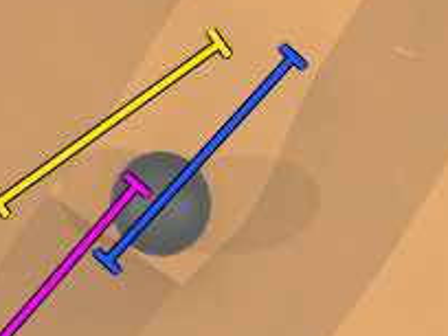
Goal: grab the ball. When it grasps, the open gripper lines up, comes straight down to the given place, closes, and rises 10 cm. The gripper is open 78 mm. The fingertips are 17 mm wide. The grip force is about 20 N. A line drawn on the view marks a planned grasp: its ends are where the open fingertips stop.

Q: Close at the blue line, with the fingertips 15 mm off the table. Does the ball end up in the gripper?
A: Yes
